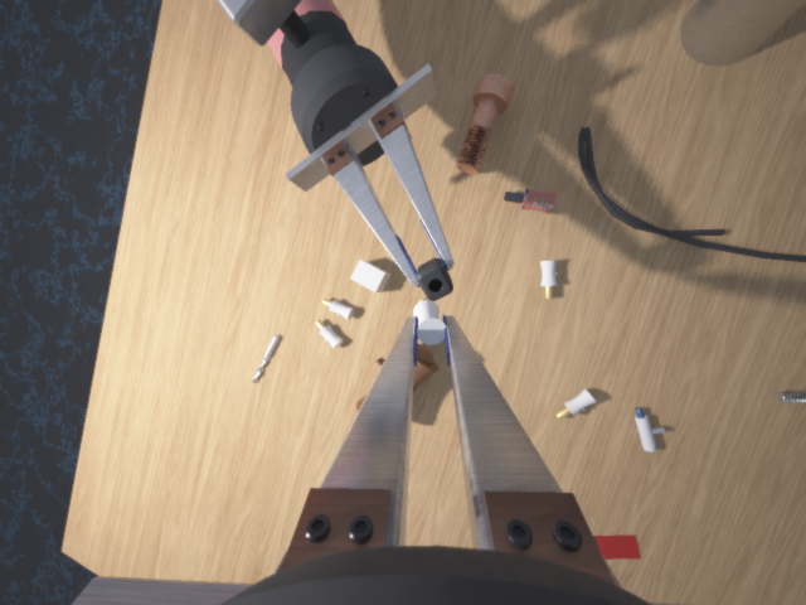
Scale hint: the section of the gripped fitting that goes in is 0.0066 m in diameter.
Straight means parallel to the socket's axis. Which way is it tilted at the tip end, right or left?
left
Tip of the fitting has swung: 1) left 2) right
1
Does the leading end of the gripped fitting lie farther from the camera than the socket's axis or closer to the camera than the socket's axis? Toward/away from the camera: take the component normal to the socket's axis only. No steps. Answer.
farther
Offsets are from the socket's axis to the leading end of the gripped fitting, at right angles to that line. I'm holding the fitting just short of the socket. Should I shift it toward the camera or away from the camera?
I should shift it toward the camera.
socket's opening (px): (435, 285)
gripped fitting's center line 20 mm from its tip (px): (428, 319)
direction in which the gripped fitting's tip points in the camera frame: [-0.04, -0.38, 0.92]
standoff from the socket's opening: 0.8 mm
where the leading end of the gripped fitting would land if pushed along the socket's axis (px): (424, 302)
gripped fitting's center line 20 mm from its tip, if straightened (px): (424, 319)
